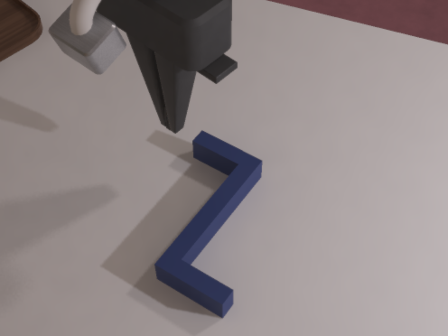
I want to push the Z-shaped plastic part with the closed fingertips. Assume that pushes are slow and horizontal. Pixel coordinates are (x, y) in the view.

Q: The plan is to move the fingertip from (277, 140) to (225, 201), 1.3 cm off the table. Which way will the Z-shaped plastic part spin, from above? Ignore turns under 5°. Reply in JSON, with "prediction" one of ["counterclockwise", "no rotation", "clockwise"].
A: {"prediction": "no rotation"}
